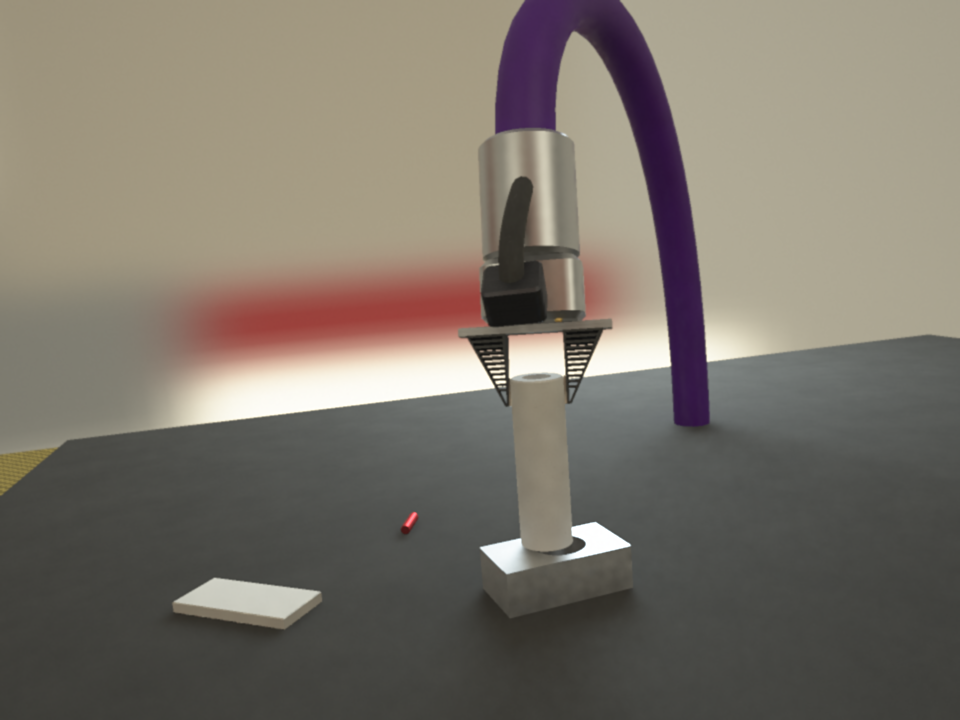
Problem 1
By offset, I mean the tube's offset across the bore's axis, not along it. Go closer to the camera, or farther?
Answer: Closer.
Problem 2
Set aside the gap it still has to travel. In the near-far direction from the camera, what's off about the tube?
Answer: It's too far from the camera.
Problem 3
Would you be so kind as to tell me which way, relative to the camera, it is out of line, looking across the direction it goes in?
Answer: Away from the camera
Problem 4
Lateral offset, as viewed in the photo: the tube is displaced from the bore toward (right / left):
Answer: Left
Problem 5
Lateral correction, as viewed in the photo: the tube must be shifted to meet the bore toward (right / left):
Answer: Right
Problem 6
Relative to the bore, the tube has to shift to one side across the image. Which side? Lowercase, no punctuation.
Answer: right
